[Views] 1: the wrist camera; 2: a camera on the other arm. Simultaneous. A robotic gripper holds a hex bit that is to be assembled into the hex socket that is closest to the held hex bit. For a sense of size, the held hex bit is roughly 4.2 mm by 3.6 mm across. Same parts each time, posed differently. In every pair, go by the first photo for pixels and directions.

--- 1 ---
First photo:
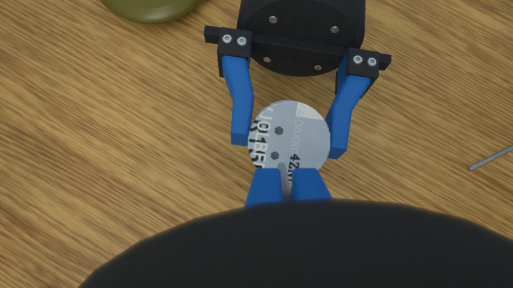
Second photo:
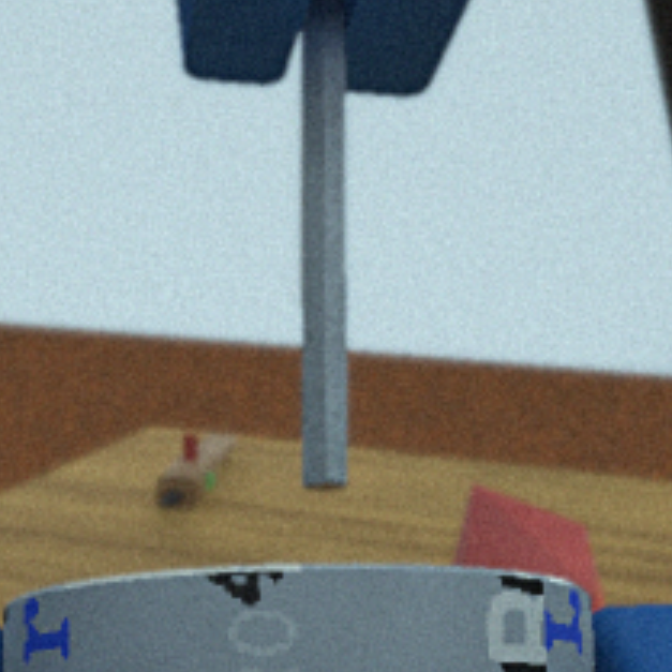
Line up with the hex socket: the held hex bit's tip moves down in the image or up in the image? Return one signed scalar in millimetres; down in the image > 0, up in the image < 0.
-2.7
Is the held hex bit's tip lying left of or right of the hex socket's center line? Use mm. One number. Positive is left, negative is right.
-2.7
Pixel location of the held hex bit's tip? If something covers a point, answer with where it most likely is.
(281, 166)
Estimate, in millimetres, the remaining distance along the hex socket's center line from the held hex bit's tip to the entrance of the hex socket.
10.8 mm

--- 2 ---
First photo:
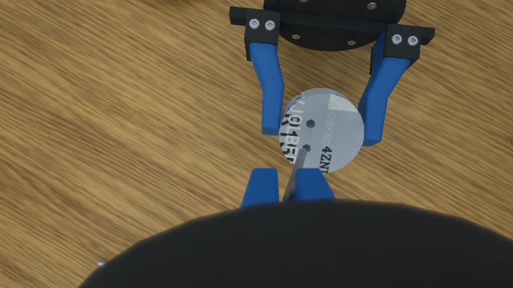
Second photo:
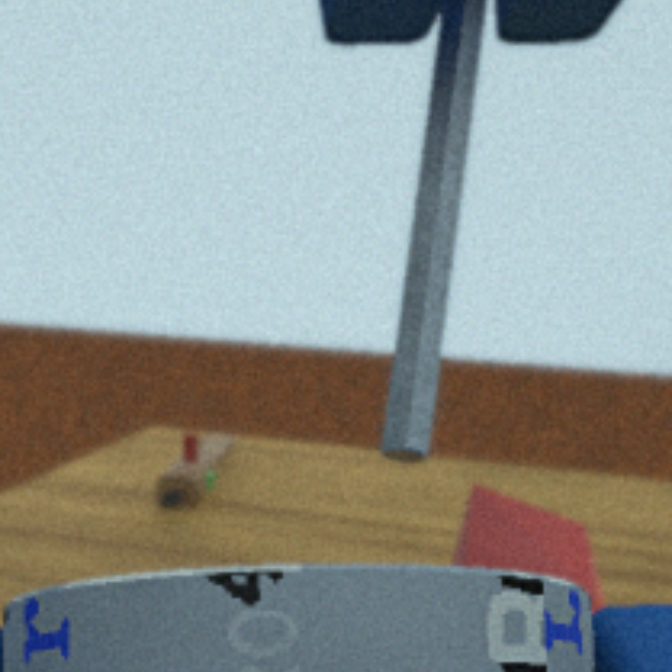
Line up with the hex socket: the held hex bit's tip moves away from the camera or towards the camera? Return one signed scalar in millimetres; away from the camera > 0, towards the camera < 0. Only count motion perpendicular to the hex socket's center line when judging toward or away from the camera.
3.5
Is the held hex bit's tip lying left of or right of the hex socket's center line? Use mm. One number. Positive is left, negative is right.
1.8
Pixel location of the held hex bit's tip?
(303, 151)
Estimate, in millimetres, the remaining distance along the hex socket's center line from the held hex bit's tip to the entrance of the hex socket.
12.1 mm

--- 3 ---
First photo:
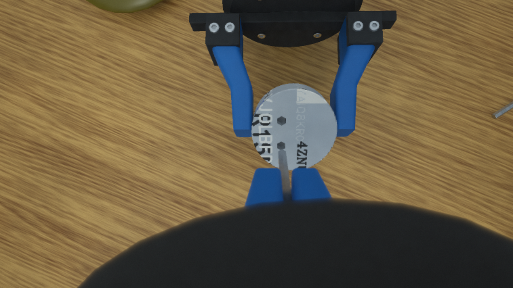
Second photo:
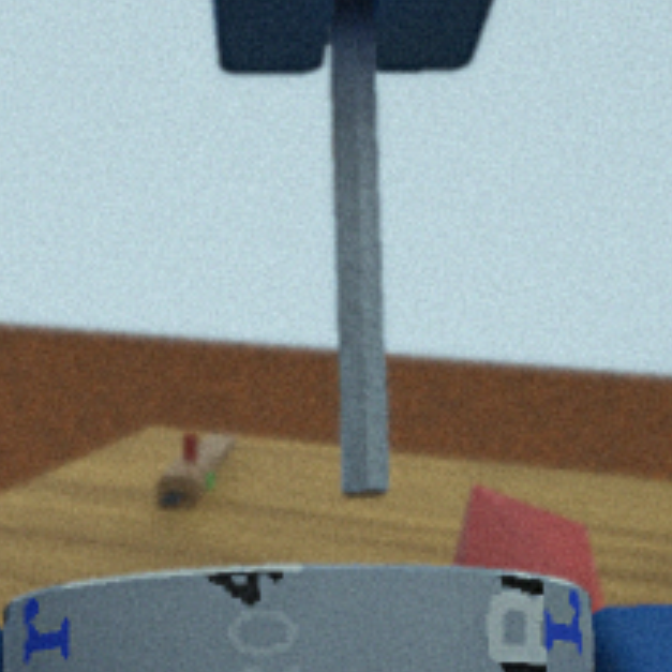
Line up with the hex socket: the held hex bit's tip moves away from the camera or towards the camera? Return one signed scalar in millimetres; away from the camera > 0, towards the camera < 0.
0.0
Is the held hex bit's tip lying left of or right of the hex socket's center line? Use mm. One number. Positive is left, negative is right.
0.0
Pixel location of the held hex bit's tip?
(281, 153)
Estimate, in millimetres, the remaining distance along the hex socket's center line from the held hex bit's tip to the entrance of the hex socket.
9.7 mm
